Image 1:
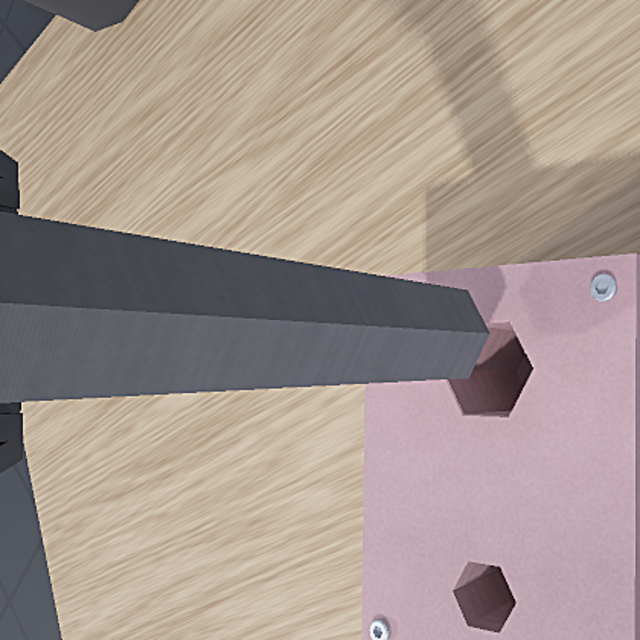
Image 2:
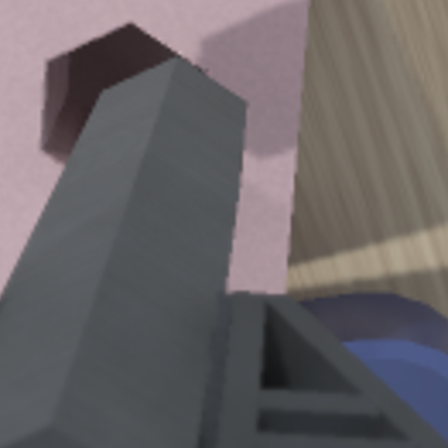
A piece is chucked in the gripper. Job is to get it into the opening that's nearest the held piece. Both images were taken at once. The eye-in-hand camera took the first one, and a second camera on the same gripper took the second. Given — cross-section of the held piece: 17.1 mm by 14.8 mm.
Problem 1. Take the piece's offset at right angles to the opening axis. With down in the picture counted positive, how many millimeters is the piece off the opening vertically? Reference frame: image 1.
-6 mm
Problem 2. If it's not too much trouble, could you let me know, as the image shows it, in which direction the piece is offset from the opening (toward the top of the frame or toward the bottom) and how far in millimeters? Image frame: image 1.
Toward the top of the frame, 6 mm
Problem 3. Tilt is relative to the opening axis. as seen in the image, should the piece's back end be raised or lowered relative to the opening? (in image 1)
it should be raised.
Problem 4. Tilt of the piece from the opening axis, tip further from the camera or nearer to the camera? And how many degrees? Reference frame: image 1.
1° further
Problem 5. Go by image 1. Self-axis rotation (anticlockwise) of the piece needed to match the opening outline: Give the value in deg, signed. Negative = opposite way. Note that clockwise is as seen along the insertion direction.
0
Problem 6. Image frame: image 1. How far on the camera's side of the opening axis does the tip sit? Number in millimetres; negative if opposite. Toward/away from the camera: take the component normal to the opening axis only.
-1
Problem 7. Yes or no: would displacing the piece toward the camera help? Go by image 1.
Yes
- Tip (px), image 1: [447, 334]
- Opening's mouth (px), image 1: [485, 368]
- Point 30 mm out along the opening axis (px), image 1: [376, 364]
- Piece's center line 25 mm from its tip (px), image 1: [343, 329]
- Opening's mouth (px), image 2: [124, 112]
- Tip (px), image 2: [172, 136]
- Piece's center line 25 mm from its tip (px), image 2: [151, 205]
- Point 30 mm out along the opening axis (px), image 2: [104, 182]
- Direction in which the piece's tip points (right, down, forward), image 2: [-0.09, -0.20, 0.98]
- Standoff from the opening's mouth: 12 mm
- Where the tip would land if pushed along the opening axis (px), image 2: [176, 111]
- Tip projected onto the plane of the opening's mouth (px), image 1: [483, 338]
